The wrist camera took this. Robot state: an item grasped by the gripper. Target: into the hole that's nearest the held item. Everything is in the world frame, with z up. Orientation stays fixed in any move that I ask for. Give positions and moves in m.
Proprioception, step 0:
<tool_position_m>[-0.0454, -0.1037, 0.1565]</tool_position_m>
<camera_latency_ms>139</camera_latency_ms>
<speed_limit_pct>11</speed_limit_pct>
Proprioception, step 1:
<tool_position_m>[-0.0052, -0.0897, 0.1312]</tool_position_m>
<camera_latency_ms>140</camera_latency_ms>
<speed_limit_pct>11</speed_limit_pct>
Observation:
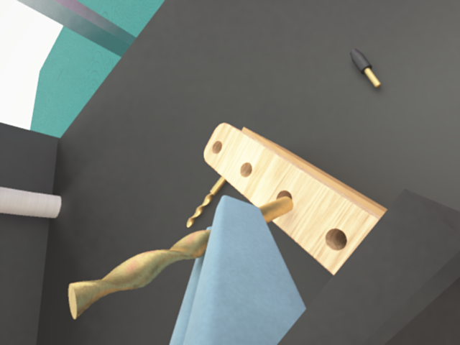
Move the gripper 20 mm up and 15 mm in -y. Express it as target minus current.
[0.0000, -0.0150, 0.0200]

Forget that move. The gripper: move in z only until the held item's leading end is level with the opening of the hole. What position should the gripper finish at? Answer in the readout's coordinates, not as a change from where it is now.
[-0.0052, -0.0897, 0.1233]

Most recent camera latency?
140 ms
